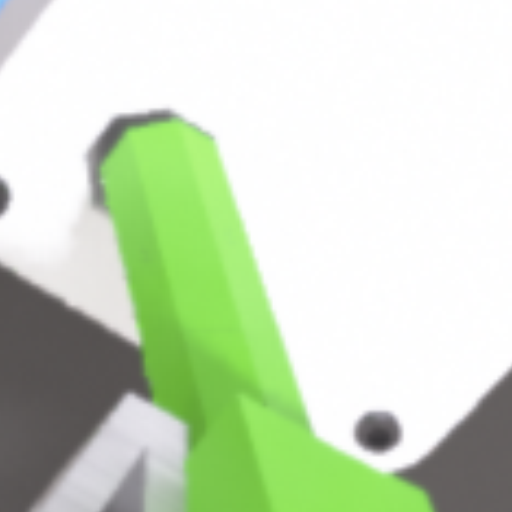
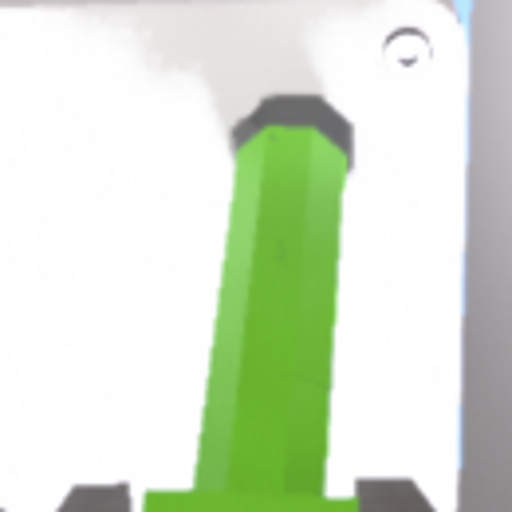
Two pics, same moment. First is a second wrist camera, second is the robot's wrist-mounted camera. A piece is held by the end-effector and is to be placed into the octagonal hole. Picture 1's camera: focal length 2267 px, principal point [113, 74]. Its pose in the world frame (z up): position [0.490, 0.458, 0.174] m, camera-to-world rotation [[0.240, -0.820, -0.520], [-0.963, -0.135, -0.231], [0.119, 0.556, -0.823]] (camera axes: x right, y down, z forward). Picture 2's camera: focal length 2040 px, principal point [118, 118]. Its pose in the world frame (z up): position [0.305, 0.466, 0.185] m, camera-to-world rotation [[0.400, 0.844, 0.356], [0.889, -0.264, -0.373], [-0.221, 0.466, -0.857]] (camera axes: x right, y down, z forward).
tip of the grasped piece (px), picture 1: [163, 176]
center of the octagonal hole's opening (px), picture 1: [152, 171]
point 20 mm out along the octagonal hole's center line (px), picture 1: [147, 300]
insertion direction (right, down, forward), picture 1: [0.04, -0.47, 0.88]
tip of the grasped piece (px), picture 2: [290, 171]
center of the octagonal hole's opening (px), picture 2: [294, 150]
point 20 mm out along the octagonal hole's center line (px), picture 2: [304, 264]
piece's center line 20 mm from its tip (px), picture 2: [277, 310]
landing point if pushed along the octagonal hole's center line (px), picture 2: [290, 161]
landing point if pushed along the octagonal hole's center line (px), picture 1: [163, 164]
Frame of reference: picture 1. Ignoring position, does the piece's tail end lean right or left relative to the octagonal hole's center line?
right
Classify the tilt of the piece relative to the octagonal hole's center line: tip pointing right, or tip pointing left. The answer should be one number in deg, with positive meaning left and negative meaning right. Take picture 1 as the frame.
+8.5
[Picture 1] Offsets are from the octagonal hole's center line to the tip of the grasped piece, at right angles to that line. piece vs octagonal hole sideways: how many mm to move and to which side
1.0 mm, left
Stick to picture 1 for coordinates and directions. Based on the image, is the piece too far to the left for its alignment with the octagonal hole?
No
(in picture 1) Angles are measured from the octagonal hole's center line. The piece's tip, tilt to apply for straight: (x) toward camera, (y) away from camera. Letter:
x
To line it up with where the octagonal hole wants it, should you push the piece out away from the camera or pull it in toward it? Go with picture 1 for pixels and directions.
Push out
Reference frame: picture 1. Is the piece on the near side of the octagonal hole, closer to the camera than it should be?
Yes
